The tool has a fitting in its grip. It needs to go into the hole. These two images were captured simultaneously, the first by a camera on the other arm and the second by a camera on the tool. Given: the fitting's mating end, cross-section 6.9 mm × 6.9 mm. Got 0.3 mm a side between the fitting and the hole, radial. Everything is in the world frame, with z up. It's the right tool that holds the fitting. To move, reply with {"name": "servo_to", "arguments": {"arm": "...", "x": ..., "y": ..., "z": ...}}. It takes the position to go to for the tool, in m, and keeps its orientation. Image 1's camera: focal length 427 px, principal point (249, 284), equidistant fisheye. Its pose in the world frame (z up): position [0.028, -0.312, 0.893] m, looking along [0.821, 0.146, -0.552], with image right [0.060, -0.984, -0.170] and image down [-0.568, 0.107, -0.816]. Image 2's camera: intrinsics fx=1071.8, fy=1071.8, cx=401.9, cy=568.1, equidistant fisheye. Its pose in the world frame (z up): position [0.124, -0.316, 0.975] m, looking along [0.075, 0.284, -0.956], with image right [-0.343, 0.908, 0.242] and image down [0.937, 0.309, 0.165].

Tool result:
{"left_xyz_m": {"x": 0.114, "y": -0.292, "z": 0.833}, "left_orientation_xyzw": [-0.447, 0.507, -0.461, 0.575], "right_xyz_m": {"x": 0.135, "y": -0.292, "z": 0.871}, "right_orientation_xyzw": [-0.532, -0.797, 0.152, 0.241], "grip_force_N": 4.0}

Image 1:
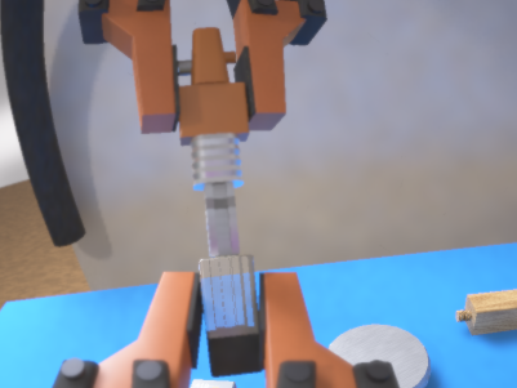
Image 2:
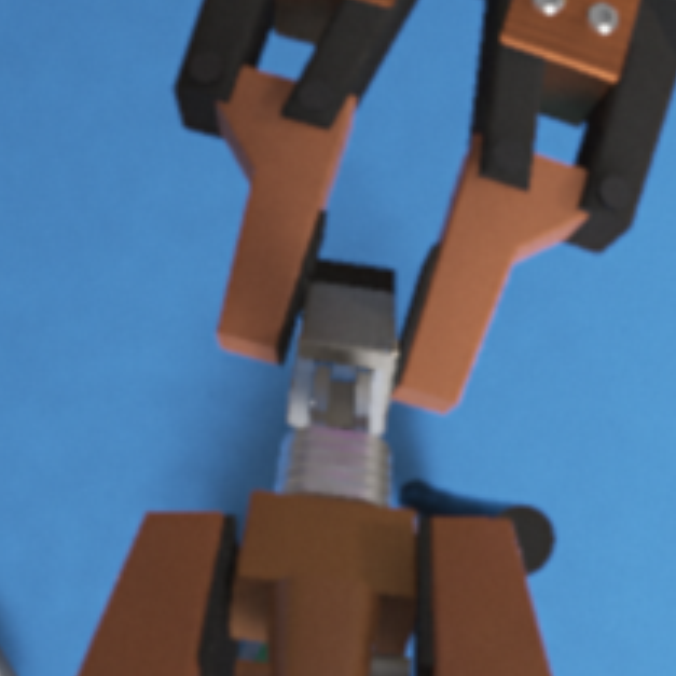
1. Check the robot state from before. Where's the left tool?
{"x": 0.114, "y": -0.292, "z": 0.833}
